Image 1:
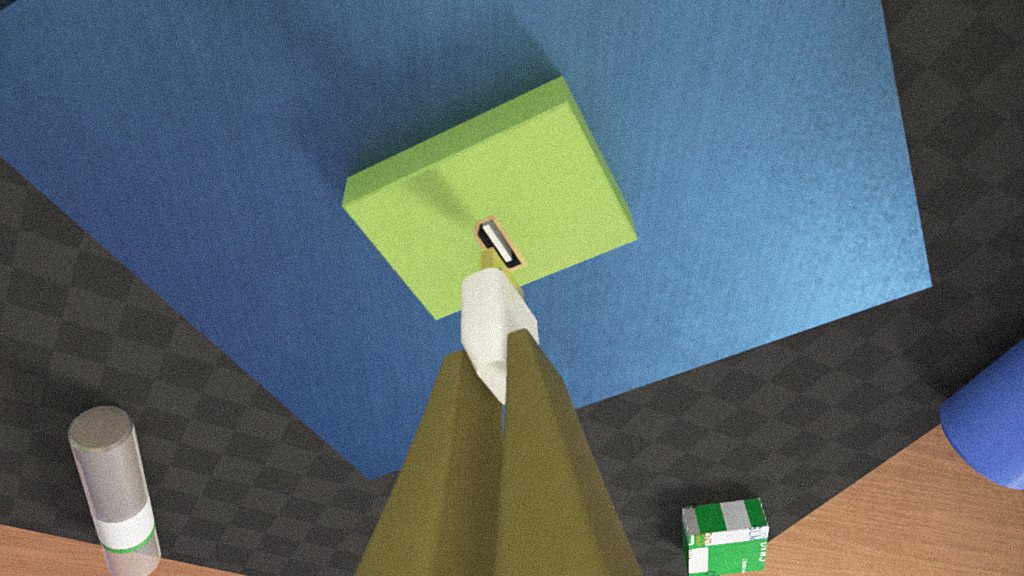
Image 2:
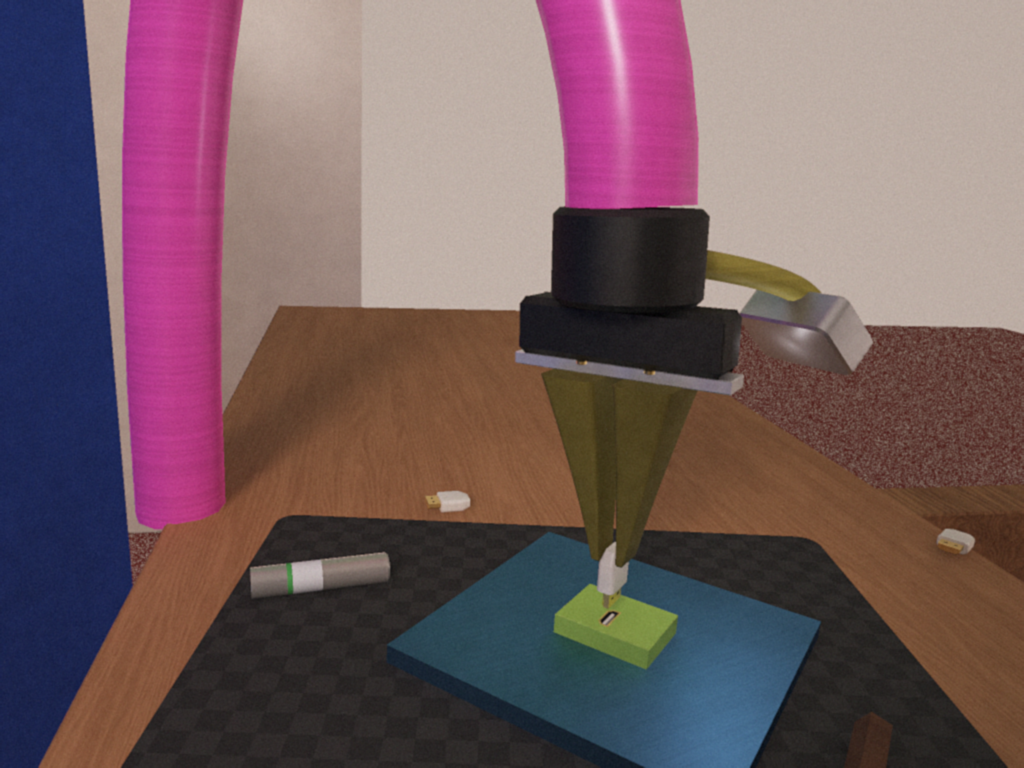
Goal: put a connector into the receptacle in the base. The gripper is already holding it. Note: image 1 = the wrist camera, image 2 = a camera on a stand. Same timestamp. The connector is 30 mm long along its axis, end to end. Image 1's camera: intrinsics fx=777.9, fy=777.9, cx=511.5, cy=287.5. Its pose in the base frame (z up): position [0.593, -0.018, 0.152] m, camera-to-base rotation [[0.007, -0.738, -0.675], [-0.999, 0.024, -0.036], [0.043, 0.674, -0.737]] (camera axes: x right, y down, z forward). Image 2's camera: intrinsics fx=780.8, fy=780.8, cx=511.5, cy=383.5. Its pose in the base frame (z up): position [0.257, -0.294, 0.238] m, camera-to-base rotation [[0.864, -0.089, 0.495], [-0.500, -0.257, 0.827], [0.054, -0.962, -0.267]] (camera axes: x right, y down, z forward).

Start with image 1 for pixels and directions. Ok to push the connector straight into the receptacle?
Yes. It's lined up and straight, so slide it straight in.
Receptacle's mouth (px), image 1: [497, 246]
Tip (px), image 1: [498, 272]
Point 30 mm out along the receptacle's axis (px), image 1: [502, 346]
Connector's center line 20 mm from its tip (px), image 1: [501, 342]
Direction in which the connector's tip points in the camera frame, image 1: [-0.04, -0.68, 0.74]
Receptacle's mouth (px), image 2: [608, 617]
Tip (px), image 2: [610, 601]
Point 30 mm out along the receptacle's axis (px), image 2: [613, 564]
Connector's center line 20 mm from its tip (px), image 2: [613, 566]
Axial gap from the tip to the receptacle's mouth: 9 mm
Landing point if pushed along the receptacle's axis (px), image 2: [608, 617]
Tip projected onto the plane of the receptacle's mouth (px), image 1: [497, 245]
